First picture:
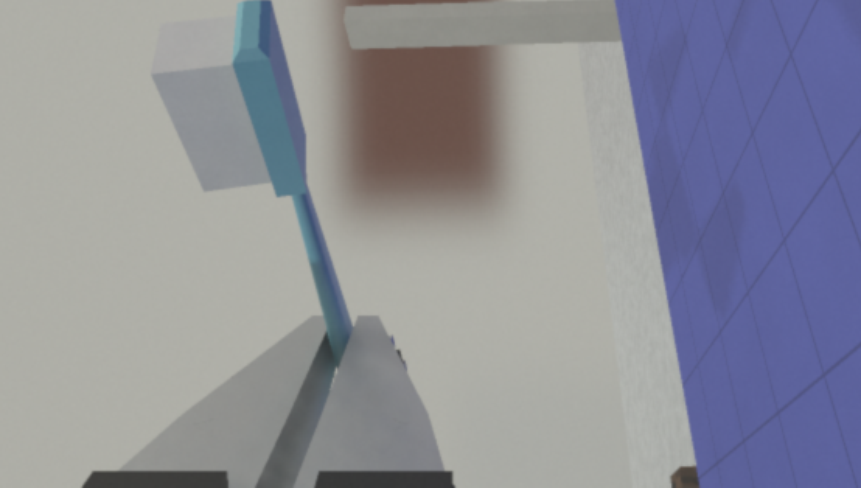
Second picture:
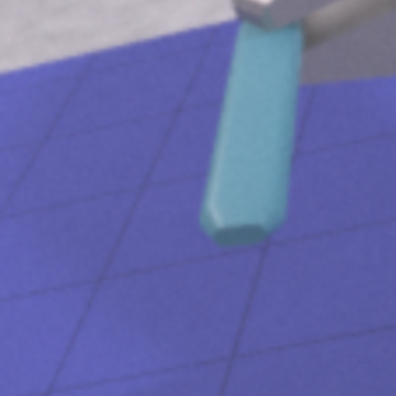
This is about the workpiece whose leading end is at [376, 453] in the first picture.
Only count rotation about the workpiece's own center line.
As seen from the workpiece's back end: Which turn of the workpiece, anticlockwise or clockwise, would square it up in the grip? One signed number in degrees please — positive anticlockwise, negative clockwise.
-10

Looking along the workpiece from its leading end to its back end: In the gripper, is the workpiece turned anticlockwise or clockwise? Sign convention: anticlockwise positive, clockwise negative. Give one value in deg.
-10

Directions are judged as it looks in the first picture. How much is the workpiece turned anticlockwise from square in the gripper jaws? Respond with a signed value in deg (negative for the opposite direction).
10
